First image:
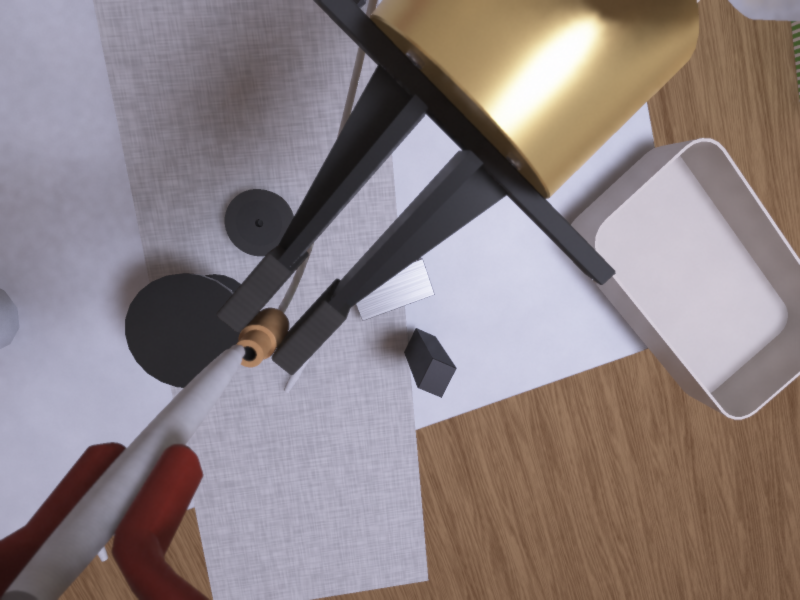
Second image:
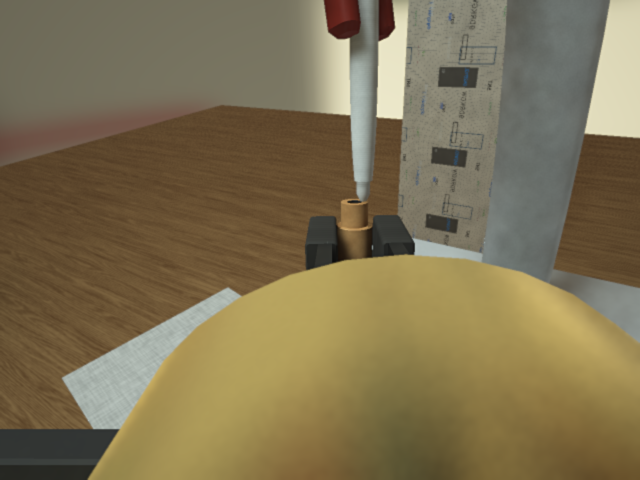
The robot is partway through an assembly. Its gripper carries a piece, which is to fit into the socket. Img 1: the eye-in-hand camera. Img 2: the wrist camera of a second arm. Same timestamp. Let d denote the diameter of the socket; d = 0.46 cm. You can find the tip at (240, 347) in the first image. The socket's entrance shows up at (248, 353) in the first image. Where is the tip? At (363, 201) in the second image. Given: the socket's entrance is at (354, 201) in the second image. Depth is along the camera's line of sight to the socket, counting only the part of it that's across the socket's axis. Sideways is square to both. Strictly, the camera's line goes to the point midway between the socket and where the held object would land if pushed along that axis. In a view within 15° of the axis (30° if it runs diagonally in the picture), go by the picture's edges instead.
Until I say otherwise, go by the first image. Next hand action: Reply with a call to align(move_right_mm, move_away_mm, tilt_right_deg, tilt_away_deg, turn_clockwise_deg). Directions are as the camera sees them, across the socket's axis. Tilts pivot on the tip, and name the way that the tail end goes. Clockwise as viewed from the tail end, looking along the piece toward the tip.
align(2.9, 0.1, 0, 0, 0)
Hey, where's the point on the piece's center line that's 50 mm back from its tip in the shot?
(146, 459)
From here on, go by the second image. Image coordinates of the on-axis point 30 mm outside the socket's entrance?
(354, 105)
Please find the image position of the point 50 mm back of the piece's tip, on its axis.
(364, 32)
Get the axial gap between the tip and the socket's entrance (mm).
0.2 mm
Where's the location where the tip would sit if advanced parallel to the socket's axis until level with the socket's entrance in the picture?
(363, 201)
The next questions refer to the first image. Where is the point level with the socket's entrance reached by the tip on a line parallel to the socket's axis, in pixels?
(240, 347)
